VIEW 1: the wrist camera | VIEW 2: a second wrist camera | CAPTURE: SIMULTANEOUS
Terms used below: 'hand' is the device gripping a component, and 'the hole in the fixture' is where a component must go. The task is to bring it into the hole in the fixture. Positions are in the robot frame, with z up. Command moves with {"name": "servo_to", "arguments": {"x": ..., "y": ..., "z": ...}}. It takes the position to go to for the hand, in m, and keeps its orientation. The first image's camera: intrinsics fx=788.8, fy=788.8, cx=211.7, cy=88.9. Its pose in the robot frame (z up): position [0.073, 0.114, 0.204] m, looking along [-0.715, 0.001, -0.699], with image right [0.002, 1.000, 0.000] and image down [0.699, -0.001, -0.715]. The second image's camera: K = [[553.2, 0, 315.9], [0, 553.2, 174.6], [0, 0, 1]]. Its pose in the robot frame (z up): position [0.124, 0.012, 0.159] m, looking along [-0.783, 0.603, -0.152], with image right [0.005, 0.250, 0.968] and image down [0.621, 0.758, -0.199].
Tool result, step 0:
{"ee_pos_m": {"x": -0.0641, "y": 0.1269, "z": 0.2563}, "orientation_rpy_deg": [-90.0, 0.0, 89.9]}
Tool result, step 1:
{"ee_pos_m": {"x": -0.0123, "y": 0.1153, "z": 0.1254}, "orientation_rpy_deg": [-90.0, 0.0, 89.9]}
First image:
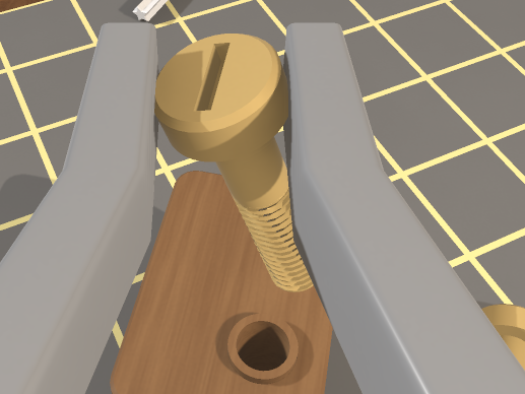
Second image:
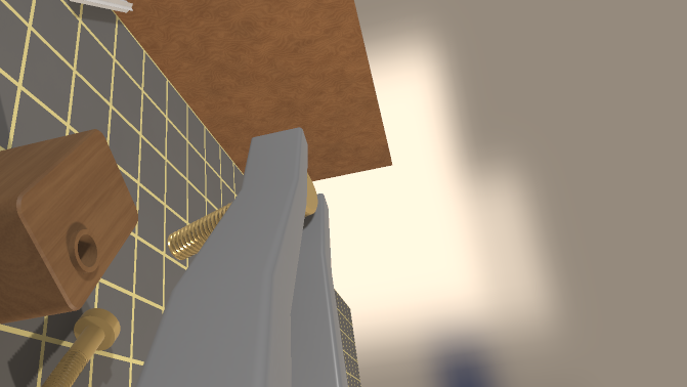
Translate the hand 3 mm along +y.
{"name": "servo_to", "arguments": {"x": -0.0123, "y": 0.1183, "z": 0.1254}}
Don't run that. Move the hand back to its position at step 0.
{"name": "servo_to", "arguments": {"x": -0.0641, "y": 0.1269, "z": 0.2563}}
